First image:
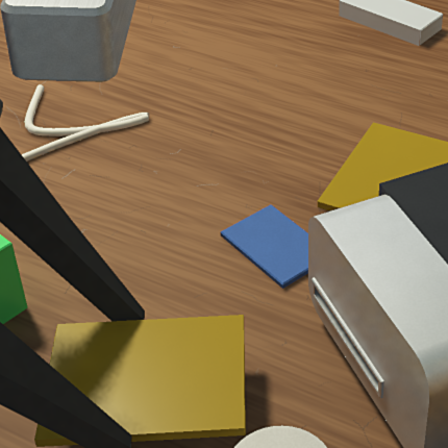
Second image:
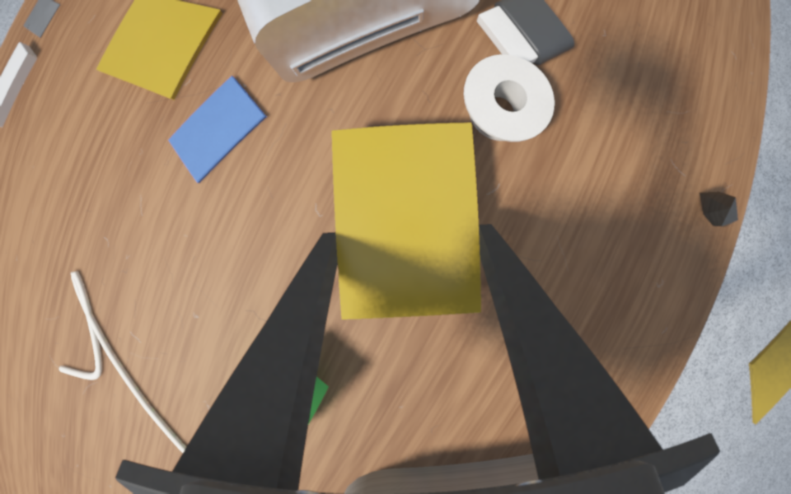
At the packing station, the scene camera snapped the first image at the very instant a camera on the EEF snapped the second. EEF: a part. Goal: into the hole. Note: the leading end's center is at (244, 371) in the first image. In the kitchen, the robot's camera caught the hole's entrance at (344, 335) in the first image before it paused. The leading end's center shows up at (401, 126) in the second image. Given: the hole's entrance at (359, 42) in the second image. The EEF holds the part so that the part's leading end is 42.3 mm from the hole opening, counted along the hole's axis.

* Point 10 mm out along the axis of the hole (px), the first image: (321, 343)
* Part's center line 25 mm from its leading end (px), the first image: (178, 375)
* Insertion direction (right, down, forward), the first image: [0.90, -0.25, 0.35]
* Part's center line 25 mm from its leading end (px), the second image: (405, 189)
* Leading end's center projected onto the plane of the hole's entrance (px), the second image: (358, 42)
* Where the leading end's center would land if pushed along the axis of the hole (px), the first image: (343, 335)

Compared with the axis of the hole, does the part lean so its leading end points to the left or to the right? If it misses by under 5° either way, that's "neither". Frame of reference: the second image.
Right

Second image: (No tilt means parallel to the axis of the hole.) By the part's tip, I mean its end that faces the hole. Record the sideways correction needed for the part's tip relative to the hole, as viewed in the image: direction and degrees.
Left, 21.7°

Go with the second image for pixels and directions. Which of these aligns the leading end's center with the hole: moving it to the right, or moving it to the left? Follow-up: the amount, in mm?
0 mm

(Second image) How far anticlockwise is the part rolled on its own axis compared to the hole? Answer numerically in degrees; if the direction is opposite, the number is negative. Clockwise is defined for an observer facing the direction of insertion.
-0.1
